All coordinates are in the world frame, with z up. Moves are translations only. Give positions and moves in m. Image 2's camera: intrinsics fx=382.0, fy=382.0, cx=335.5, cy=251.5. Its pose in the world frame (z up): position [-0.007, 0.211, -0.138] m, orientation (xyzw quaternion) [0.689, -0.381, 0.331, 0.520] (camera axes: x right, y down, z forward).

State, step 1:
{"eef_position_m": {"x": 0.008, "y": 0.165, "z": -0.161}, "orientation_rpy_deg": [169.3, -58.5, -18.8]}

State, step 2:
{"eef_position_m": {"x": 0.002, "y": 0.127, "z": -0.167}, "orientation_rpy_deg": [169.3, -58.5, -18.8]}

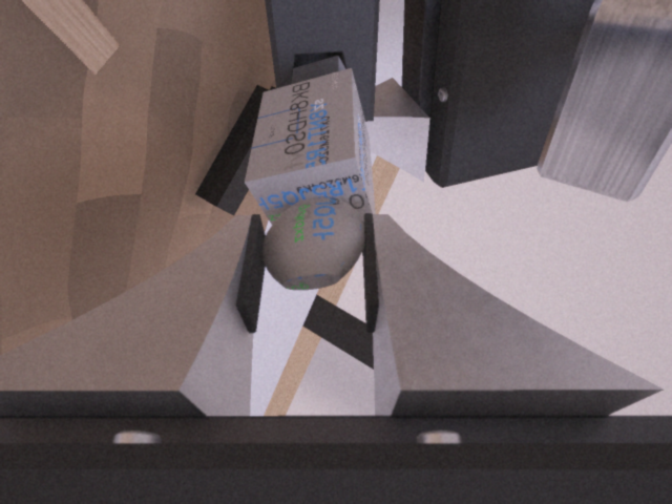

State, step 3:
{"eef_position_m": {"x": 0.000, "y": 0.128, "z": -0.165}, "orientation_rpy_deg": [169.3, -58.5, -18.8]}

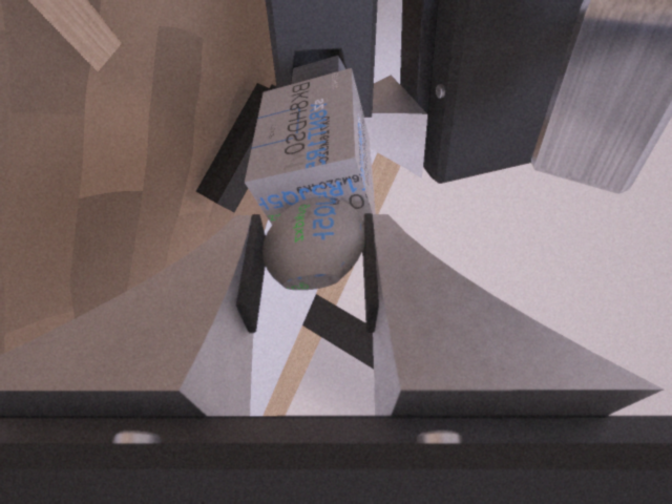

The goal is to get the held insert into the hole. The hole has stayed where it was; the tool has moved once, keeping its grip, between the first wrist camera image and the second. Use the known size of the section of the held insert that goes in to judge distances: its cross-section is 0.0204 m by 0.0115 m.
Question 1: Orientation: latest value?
[169.3, -58.5, -18.8]
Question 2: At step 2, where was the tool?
{"x": 0.002, "y": 0.127, "z": -0.167}
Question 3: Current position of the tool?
{"x": 0.000, "y": 0.128, "z": -0.165}
